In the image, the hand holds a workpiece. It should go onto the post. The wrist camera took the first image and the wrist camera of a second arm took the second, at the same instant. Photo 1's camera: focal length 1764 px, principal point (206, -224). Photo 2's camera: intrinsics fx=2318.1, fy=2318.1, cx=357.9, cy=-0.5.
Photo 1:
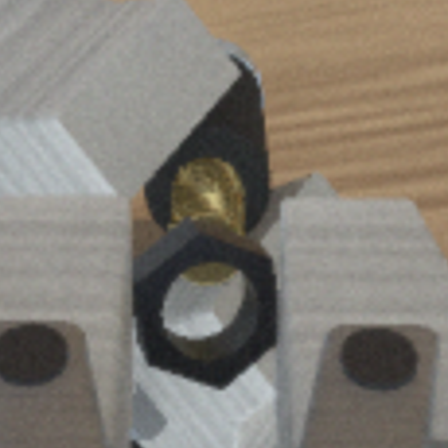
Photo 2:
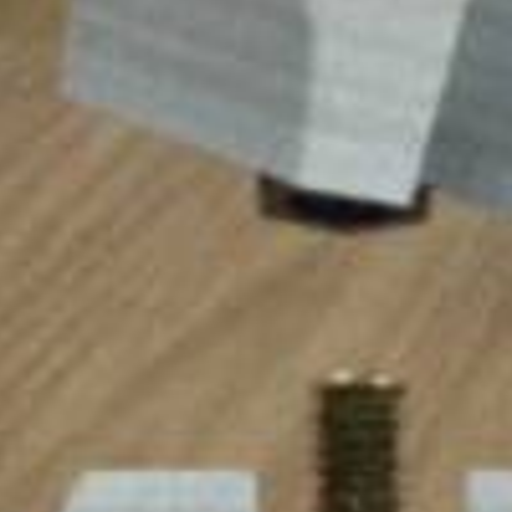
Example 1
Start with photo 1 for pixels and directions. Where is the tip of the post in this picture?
(206, 250)
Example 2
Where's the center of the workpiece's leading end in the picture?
(197, 291)
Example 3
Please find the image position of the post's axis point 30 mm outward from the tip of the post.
(205, 429)
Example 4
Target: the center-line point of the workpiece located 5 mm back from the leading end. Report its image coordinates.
(210, 311)
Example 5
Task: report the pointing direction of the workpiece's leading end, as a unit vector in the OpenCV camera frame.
[-0.18, 0.01, 0.98]
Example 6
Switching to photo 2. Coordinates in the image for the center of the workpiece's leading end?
(344, 205)
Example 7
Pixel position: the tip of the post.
(358, 378)
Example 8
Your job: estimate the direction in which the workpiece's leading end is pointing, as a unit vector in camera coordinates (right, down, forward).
[-0.04, 0.91, -0.42]
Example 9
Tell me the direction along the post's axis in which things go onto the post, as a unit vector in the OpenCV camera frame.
[0.00, 0.98, -0.22]
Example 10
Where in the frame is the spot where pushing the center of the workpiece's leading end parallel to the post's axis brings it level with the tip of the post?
(344, 378)
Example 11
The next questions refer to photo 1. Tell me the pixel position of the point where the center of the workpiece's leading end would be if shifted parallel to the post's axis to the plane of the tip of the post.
(198, 244)
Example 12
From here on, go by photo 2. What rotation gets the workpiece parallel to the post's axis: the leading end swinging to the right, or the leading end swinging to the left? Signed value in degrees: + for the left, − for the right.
-2
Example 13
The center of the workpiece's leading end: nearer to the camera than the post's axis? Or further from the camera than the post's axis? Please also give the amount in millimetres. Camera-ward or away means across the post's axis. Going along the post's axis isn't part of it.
0 mm
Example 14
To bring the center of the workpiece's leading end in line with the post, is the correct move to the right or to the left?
right
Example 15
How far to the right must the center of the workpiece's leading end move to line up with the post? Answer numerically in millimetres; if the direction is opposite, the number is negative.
1
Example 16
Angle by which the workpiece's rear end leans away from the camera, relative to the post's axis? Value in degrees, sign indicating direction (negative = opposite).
12
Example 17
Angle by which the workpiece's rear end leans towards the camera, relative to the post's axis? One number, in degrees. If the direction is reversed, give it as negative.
-12
